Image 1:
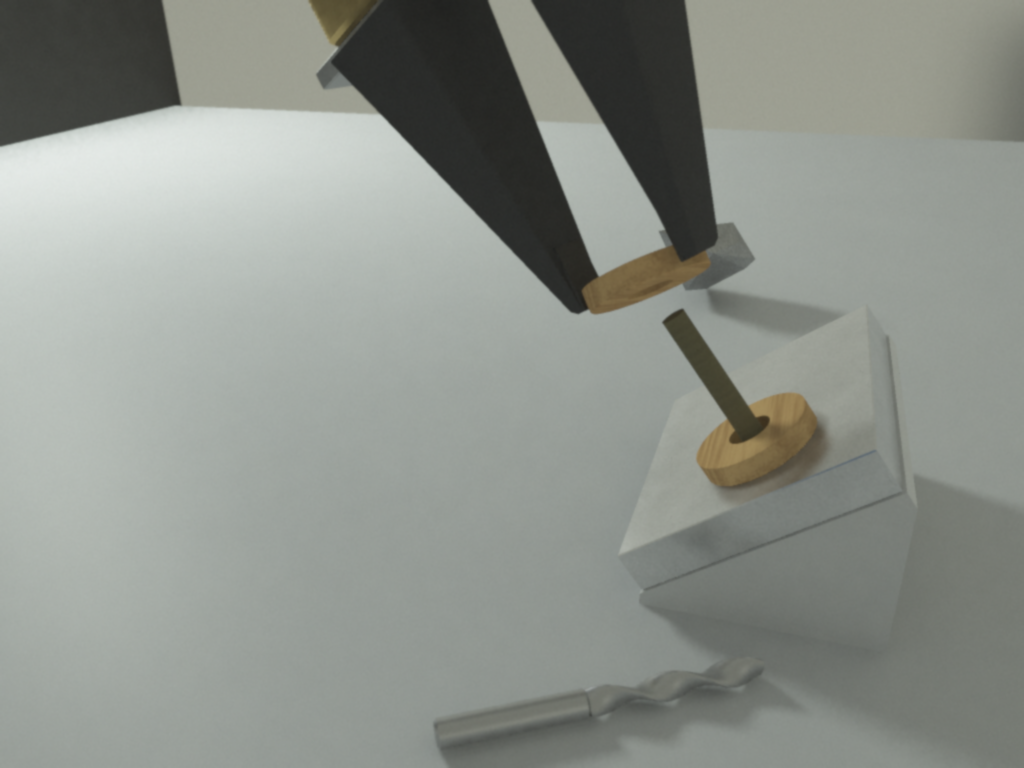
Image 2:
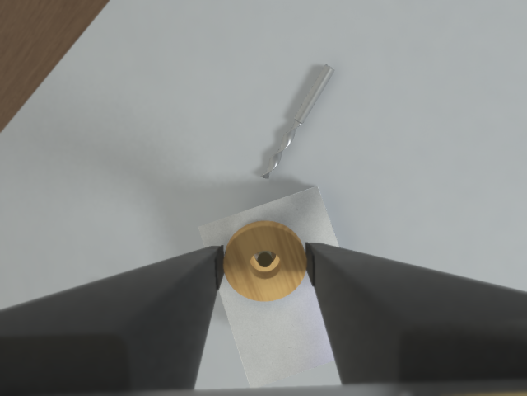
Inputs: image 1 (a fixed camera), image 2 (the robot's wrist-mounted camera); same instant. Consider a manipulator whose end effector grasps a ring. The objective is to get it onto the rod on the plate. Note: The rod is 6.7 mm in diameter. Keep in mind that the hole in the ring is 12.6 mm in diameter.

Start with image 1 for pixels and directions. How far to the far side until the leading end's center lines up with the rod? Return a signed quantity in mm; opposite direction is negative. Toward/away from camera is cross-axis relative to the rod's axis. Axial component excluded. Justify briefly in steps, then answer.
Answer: Leading end at [650, 289], rod at [672, 315]
Gap along the axis ≈ 9.5 mm
Pushed straight on, it lands at [670, 319]
Its miss has a component of 1.1 px to the near side
Scale that way ≈ 0.85 px/mm
Offset = 1.1 / 0.85 = 1.3 mm
So: 1.3
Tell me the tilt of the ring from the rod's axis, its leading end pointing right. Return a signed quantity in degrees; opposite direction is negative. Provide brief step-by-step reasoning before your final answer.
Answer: Leading end at [650, 289]
10 mm back along its center line: [636, 254]
If it were straight, that would be at [629, 258]
The difference has a component of 7.8 px right
At about 3.9 px/mm, that's 7.8 / 3.9 = 2.0 mm
Its rear end leans asin(2.0 / 10) = 12° that way, so its leading end points left
So: -12
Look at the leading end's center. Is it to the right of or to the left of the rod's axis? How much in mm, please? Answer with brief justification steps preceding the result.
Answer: Leading end at [650, 289], rod at [672, 315]
Gap along the axis ≈ 9.5 mm
Pushed straight on, it lands at [670, 319]
Its miss has a component of 4.0 px left
Scale that way ≈ 3.85 px/mm
Offset = 4.0 / 3.85 = 1.0 mm
So: 1.0 mm left
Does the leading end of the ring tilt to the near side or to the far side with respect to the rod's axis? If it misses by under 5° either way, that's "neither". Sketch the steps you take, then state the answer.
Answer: If it were straight, the ring would be seen about 79° from end-on
It's seen about 97° from end-on
Its rear end leans 97 - 79 = 18° to the far side, so its leading end points to the near side
So: near side
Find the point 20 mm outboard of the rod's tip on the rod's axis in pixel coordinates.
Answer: [631, 253]
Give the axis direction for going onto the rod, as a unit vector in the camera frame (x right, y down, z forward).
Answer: [0.58, 0.80, 0.18]
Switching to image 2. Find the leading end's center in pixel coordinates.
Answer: [264, 258]
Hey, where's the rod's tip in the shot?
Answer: [264, 259]
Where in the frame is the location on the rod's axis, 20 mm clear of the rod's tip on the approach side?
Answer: [264, 264]
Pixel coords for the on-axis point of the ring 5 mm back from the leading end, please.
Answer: [265, 263]
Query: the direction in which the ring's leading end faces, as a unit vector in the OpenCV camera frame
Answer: [-0.03, -0.28, 0.96]
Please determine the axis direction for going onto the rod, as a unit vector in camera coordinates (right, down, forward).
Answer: [0.01, 0.09, 1.00]
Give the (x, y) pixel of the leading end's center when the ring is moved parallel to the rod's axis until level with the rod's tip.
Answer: [264, 256]
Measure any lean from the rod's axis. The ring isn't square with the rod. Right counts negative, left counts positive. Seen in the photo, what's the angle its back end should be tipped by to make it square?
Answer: 2°
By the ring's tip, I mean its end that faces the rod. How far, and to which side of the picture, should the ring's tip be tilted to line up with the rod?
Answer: 2° to the right
